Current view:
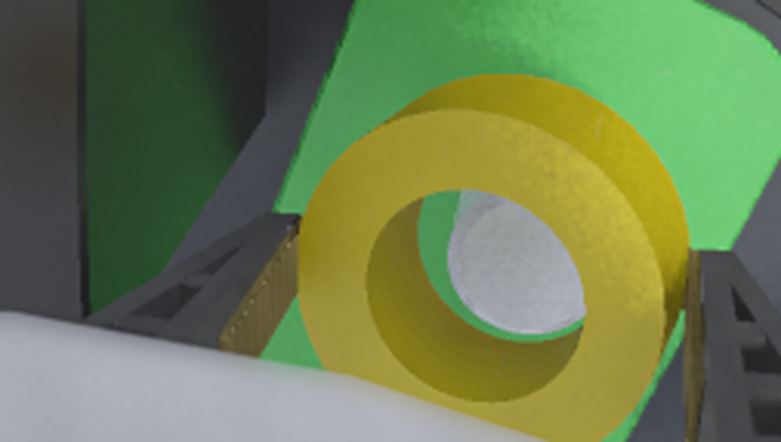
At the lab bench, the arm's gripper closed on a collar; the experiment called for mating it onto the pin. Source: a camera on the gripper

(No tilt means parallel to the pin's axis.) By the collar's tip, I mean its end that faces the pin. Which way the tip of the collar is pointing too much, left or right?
It points too much to the right.
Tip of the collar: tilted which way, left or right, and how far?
13.7° to the right
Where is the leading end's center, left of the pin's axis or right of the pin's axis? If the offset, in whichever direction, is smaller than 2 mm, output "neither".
neither
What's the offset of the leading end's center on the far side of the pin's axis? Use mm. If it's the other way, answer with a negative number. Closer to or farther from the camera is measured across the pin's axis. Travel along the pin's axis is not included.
-7.9
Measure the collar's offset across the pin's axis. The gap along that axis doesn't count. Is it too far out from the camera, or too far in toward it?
Too far in toward the camera, 7.9 mm.
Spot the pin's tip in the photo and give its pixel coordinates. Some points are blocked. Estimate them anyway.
(529,265)
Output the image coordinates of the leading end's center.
(516,245)
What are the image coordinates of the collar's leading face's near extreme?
(536,75)
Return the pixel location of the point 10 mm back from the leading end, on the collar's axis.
(485,283)
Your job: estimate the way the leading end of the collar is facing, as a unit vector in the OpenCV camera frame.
[0.23, -0.35, 0.91]
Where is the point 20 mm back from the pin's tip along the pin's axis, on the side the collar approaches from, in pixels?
(520,353)
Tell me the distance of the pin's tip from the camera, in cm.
15.1 cm
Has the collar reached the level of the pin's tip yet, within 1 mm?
No
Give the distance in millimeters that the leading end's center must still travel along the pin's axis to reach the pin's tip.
12.8 mm
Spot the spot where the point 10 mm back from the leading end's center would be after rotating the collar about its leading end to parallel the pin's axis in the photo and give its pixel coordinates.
(510,290)
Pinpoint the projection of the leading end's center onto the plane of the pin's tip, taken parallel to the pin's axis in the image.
(522,197)
